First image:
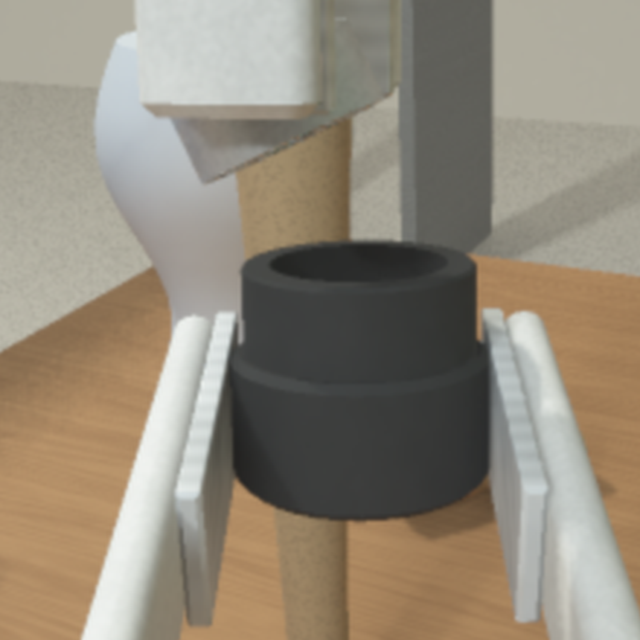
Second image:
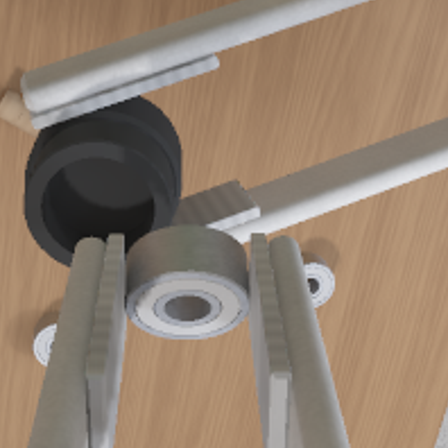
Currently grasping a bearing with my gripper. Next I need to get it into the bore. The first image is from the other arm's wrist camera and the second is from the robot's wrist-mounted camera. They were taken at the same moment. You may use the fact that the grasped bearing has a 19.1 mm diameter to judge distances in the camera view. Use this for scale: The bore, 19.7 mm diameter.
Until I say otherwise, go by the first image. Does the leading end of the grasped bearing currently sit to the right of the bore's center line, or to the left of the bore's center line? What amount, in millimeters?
left, 6.4 mm
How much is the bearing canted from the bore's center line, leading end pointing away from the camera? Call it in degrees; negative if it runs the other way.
-7
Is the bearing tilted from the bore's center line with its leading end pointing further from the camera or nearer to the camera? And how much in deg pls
nearer, 7°
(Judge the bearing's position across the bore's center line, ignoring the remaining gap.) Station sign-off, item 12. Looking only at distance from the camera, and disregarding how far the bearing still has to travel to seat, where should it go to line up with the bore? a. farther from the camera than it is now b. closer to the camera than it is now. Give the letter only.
a
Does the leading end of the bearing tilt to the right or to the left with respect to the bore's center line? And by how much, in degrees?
right, 24°
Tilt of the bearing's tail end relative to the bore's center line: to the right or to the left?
left
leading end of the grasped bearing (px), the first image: (293, 142)
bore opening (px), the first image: (358, 261)
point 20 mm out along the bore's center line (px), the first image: (356, 78)
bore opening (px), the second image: (98, 209)
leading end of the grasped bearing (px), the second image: (186, 261)
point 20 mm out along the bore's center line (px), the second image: (86, 268)
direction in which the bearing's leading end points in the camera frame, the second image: [-0.02, -0.73, 0.68]
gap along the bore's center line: 14.7 mm
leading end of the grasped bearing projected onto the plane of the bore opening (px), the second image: (186, 219)
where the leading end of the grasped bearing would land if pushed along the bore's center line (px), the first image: (297, 293)
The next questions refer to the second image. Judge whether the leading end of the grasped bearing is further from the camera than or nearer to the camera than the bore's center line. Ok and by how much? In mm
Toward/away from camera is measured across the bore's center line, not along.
further, 0.3 mm
